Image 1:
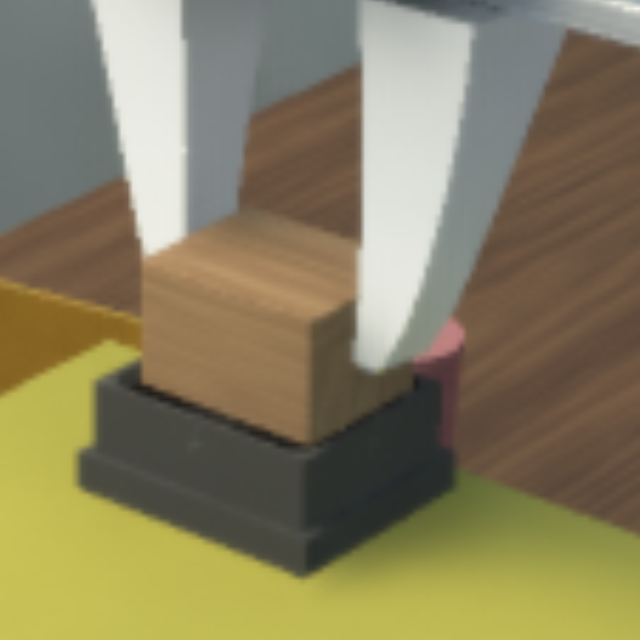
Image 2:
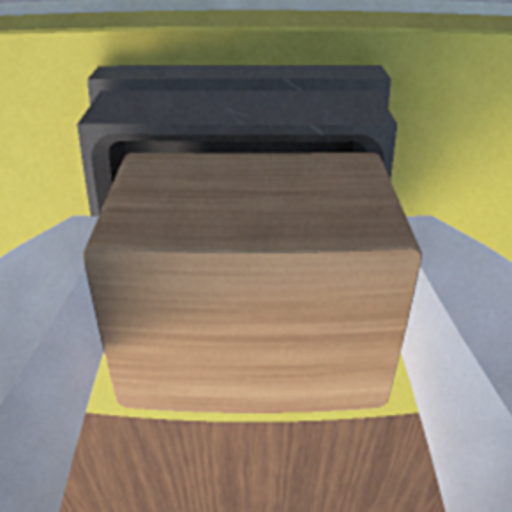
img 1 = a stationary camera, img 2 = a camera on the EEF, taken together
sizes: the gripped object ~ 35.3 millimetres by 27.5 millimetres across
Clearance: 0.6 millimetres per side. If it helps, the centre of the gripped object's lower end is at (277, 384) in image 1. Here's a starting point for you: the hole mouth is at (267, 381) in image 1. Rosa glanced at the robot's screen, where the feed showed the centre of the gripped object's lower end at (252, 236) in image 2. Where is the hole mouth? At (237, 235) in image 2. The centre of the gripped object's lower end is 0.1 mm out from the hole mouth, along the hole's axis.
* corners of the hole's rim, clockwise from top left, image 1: (123, 380), (235, 320), (411, 383), (300, 446)
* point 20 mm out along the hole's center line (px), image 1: (268, 269)
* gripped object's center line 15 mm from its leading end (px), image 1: (278, 300)
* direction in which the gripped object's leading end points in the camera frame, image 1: [0.04, 0.87, 0.48]
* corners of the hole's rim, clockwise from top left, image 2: (103, 146), (370, 147), (352, 304), (126, 303)
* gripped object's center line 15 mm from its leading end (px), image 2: (252, 305)
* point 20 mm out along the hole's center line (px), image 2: (233, 332)
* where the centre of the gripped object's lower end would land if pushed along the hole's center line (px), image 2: (252, 235)
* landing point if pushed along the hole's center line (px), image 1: (277, 385)
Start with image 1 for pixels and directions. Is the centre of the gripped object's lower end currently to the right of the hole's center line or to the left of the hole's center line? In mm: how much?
1.7 mm right
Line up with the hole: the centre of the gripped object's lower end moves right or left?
left
